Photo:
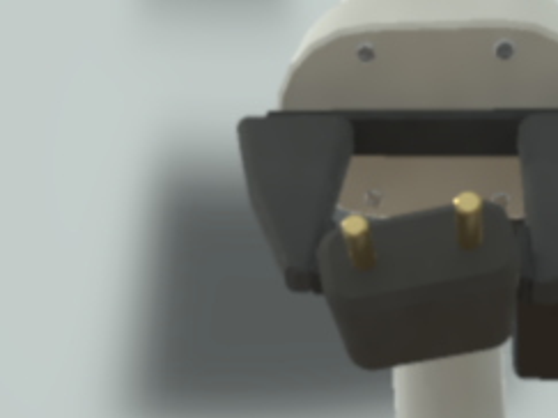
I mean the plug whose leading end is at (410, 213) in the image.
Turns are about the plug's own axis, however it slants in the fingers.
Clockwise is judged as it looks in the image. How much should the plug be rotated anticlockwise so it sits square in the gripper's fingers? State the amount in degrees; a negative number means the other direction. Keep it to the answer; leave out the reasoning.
-14
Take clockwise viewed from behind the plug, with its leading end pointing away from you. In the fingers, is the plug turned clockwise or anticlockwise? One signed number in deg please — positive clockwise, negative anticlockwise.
14
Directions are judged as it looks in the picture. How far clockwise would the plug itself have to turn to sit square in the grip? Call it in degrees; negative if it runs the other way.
14
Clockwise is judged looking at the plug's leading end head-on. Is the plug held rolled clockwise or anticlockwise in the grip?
Anticlockwise
